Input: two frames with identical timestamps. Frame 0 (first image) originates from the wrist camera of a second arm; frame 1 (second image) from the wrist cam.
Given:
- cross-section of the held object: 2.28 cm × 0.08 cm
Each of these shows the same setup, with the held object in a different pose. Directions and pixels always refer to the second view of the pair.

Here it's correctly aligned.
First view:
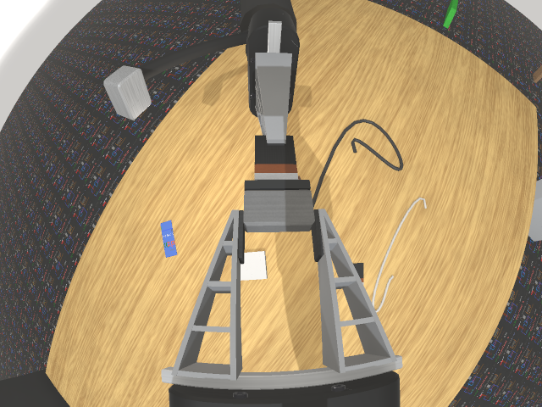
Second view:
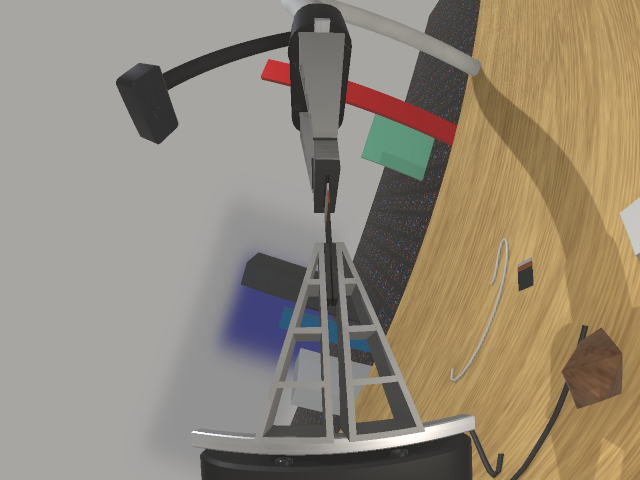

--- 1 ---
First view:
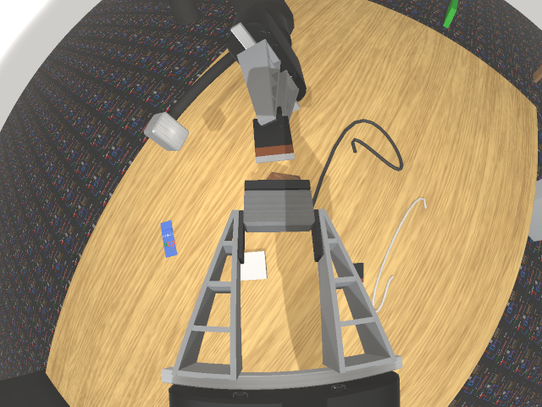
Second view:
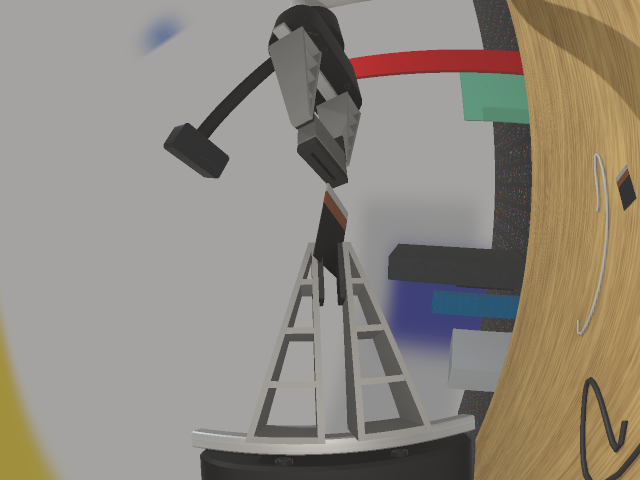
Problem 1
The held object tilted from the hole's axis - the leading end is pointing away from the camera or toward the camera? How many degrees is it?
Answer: Toward, 1 degree
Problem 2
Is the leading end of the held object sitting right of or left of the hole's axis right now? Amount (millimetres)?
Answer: Right, 5.4 mm
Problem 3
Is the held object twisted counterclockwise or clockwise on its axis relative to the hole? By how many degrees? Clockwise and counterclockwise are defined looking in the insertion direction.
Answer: Clockwise, 5 degrees
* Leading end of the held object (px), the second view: (338, 199)
